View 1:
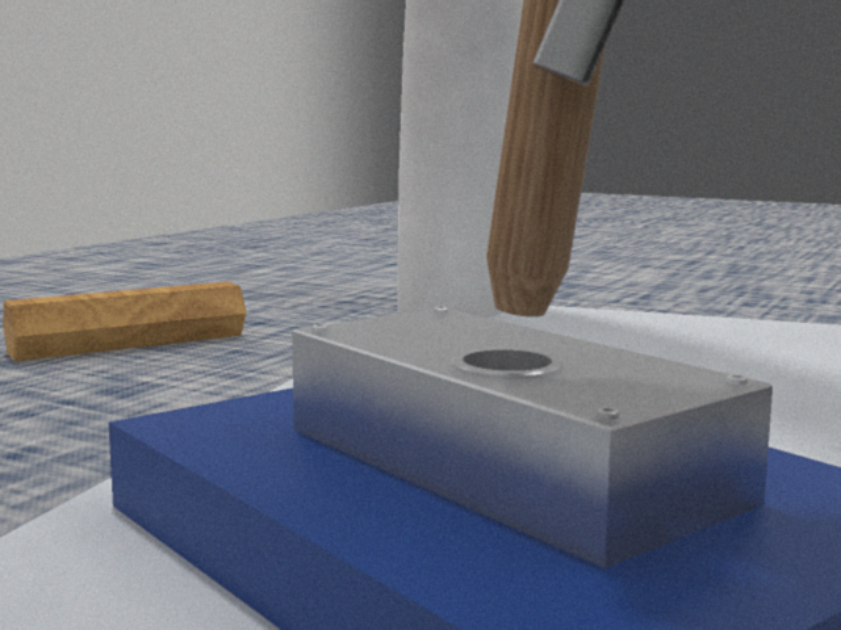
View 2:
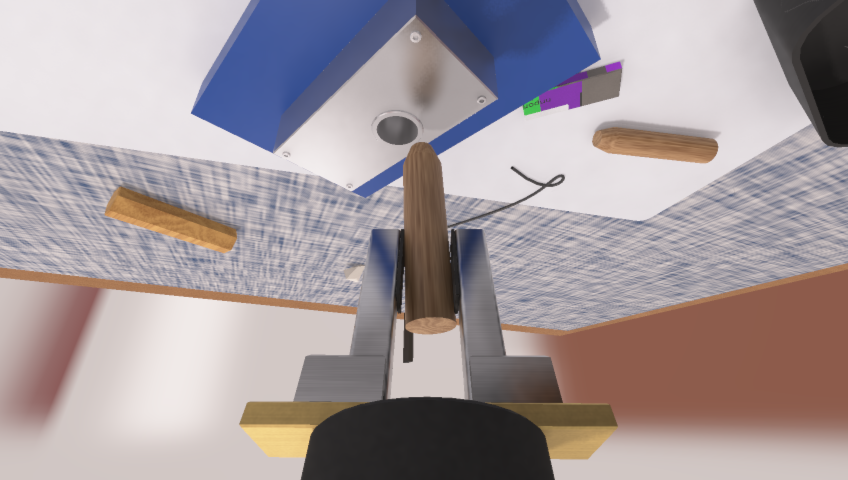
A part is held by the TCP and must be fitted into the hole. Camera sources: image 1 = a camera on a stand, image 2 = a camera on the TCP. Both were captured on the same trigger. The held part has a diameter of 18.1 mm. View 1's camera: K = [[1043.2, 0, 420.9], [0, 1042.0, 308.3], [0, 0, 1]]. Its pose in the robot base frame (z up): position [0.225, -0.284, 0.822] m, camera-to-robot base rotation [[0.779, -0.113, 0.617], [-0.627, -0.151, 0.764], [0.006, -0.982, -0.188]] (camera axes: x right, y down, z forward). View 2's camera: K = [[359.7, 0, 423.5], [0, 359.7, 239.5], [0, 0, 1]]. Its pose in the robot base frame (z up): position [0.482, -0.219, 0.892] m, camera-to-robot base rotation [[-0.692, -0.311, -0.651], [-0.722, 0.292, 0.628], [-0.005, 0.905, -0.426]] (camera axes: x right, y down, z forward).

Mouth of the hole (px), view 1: (507, 359)
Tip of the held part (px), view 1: (519, 309)
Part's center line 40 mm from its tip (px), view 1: (548, 127)
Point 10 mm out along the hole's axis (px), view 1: (508, 318)
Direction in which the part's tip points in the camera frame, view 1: [-0.13, 0.96, 0.24]
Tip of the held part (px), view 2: (421, 150)
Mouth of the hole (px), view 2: (397, 131)
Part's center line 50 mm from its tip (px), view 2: (426, 237)
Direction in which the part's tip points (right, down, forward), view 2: [-0.04, -0.84, 0.53]
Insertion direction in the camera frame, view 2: [0.01, -0.90, 0.43]
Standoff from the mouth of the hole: 14.3 mm
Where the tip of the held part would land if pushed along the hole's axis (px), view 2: (421, 127)
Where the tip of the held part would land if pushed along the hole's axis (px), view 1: (518, 373)
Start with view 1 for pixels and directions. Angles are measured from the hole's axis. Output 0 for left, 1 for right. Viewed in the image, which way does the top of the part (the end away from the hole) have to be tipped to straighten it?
0
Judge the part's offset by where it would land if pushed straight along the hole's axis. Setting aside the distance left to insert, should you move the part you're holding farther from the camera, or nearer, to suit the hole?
Farther
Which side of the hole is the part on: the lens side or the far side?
the lens side
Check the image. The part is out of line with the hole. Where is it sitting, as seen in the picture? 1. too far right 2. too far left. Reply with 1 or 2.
1
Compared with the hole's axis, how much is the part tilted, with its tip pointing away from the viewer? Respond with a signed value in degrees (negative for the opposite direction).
3
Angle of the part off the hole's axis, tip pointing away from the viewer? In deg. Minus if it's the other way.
3
